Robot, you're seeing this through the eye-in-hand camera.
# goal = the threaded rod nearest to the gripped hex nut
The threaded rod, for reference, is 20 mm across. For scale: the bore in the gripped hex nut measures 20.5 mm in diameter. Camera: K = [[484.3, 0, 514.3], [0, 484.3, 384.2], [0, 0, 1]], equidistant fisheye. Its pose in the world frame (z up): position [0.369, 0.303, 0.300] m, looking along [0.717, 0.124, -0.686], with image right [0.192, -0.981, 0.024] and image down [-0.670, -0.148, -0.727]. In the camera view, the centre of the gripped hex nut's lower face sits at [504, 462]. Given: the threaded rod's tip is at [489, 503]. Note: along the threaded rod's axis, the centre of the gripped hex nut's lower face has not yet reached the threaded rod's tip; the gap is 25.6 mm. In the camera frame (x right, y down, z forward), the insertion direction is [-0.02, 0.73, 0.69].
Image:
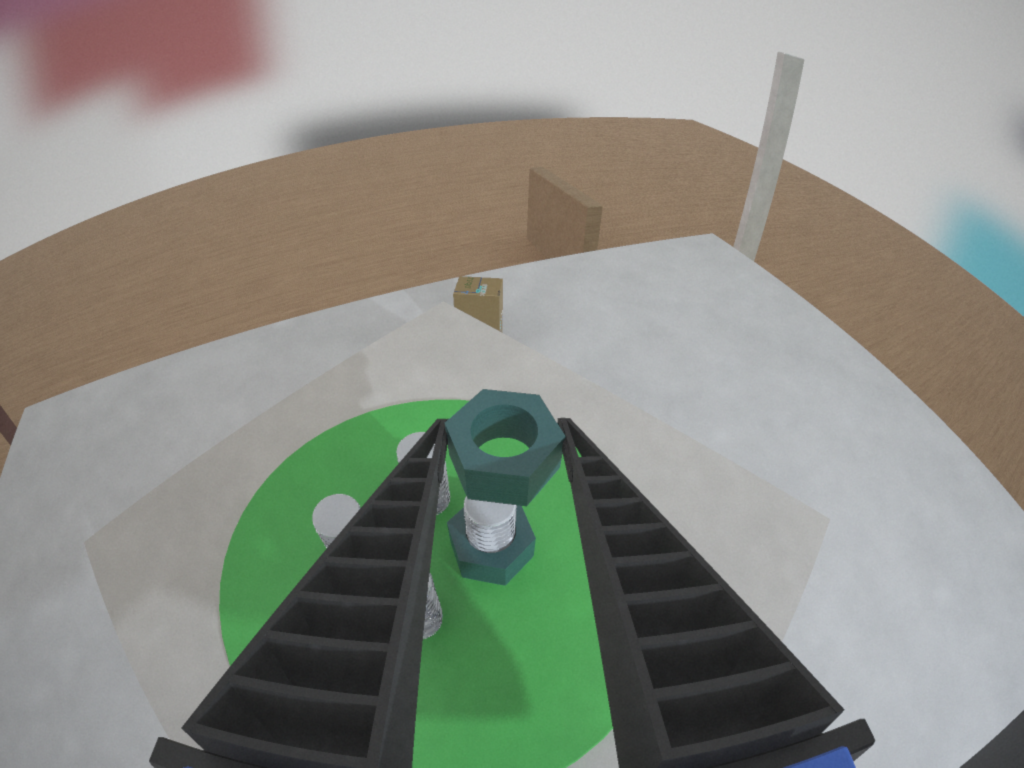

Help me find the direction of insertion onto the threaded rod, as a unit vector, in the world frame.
[0.00, 0.00, -1.00]
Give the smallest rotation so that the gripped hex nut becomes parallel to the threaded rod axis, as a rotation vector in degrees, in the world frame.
[0, 2, 0]
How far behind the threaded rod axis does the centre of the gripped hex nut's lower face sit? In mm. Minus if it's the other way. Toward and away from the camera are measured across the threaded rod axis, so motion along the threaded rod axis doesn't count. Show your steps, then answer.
Bottom at [504, 462], threaded rod at [489, 503]
Gap along the axis ≈ 25.6 mm
Pushed straight on, it lands at [503, 503]
Its miss has a component of 0.7 px toward the viewer
Scale that way ≈ 2.25 px/mm
Offset = 0.7 / 2.25 = 0.3 mm
Final answer: -0.3
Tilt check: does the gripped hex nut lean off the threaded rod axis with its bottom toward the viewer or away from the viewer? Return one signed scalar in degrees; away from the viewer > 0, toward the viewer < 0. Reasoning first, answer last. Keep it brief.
Bottom at [504, 462]
10 mm back along its center line: [504, 443]
If it were straight, that would be at [504, 442]
The difference has a component of 0.9 px toward the viewer
At about 2.45 px/mm, that's 0.9 / 2.45 = 0.4 mm
Its top leans asin(0.4 / 10) = 2° that way, so its bottom points away from the viewer
Final answer: 2
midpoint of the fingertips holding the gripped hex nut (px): [503, 423]
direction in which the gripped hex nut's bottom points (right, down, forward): [-0.02, 0.70, 0.71]
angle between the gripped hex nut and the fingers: 70°
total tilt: 2°
